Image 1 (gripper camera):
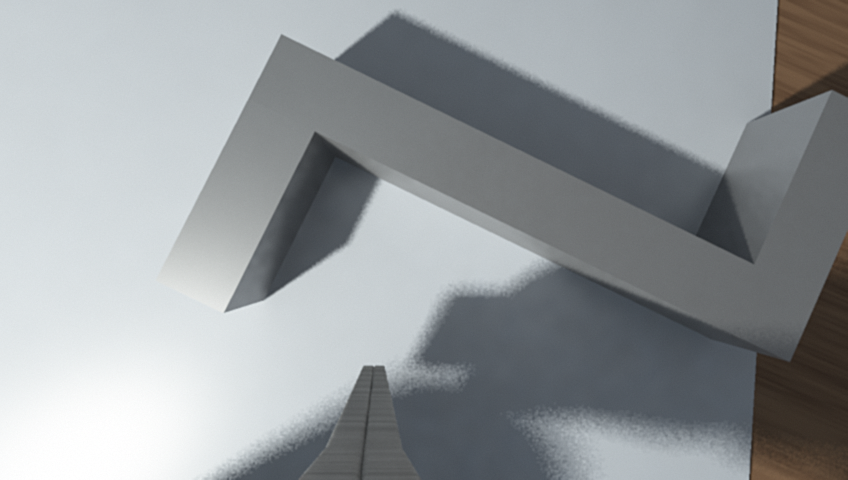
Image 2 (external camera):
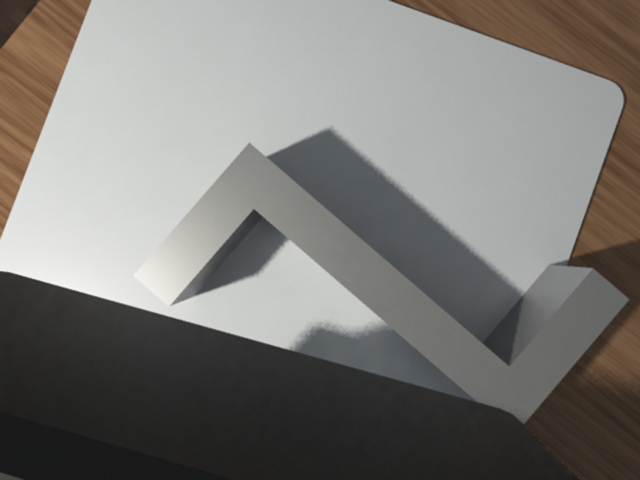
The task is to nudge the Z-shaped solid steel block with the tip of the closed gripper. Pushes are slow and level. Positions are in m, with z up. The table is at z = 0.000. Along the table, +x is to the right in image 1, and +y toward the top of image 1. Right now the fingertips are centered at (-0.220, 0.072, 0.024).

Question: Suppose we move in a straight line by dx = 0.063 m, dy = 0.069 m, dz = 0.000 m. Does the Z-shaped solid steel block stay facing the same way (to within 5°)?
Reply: Yes.

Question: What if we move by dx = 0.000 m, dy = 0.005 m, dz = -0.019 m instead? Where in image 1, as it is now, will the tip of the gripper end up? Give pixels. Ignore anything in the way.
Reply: (380, 340)

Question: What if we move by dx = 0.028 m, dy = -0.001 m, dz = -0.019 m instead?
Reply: (466, 358)
